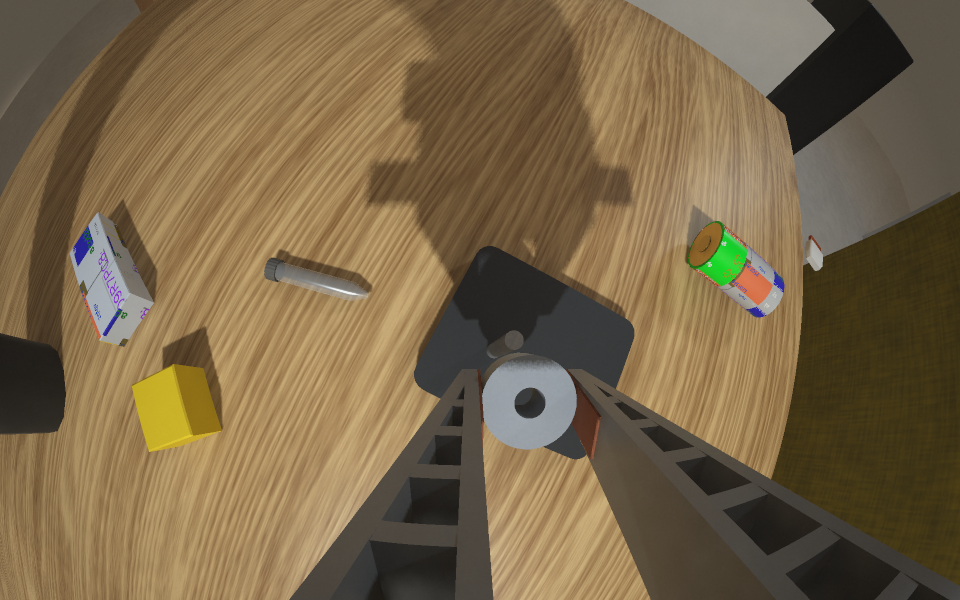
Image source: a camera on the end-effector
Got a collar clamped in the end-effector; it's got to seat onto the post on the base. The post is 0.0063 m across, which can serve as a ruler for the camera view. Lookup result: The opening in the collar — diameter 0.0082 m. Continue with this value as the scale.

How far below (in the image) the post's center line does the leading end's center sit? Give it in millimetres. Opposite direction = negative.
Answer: +16.8

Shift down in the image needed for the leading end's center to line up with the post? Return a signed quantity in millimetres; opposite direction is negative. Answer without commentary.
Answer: -16.8

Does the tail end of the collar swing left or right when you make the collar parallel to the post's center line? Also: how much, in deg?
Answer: 7° right

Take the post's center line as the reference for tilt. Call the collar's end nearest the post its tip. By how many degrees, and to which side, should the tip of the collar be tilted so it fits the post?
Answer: 7° to the left

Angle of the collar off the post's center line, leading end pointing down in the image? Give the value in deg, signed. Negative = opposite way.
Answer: -7

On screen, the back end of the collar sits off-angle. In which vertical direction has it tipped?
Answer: Down
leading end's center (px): [519, 392]
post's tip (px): [514, 340]
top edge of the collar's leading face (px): [519, 352]
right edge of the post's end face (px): [523, 340]
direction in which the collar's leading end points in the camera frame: [-0.03, 0.12, 0.99]
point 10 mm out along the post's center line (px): [522, 335]
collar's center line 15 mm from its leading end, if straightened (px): [533, 393]
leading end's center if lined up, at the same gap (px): [515, 339]
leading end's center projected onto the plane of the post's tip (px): [517, 392]
